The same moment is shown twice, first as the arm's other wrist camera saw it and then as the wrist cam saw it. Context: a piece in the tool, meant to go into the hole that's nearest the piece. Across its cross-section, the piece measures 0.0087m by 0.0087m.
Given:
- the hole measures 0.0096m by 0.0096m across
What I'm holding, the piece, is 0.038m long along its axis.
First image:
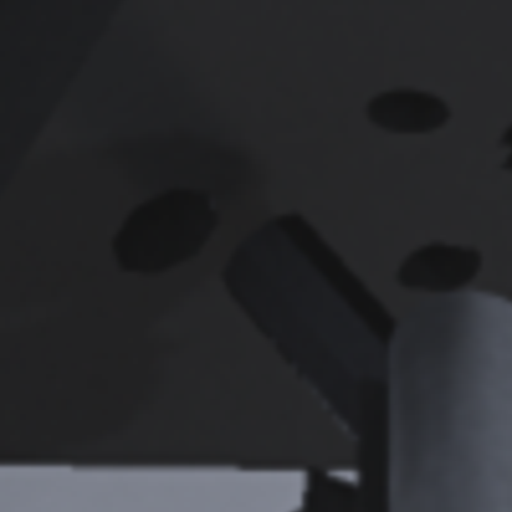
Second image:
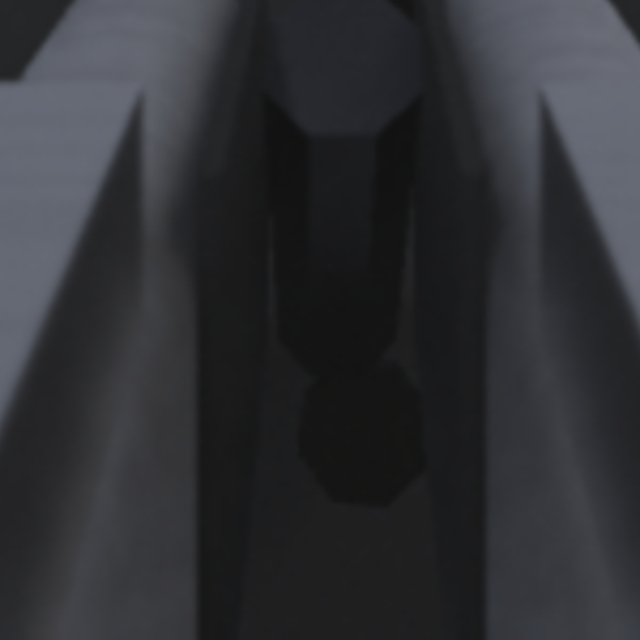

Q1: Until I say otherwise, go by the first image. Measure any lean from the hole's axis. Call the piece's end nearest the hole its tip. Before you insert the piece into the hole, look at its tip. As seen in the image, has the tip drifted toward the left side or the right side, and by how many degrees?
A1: The left side, 9.8 degrees

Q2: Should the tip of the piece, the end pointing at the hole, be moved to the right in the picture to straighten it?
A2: Yes

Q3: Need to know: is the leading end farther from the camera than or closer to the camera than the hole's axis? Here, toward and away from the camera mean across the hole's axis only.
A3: Farther

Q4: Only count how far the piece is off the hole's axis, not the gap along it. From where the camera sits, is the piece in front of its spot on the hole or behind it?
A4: behind

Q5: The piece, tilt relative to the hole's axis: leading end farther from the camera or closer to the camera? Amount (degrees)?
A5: Closer, 11.1°

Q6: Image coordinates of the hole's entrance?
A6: [166, 231]

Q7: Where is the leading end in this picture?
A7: [263, 252]

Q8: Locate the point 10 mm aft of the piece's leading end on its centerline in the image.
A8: [332, 331]

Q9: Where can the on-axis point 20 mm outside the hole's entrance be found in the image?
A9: [256, 402]

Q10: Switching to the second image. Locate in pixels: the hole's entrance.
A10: [364, 429]

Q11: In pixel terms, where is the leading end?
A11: [337, 314]

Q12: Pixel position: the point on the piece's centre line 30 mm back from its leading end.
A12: [341, 127]

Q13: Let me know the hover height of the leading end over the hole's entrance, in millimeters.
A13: 5 mm

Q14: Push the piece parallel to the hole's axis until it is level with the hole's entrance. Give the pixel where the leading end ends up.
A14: [337, 319]

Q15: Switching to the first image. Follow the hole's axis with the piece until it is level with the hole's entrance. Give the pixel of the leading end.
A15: [243, 217]
